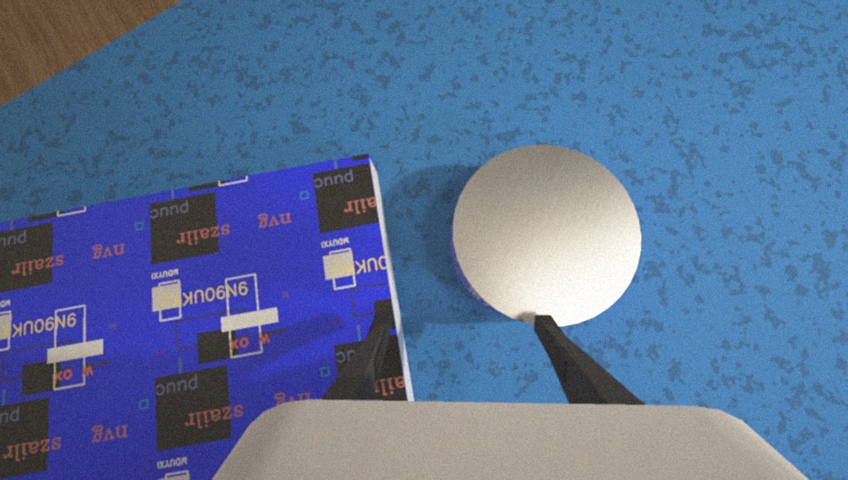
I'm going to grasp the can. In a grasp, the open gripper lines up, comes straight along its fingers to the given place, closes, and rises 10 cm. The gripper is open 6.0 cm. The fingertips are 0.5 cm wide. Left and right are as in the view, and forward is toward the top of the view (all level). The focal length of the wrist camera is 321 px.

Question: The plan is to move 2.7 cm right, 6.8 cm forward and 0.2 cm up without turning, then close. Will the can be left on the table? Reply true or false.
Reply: true

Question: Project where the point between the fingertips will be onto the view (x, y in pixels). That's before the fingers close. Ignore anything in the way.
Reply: (518, 167)
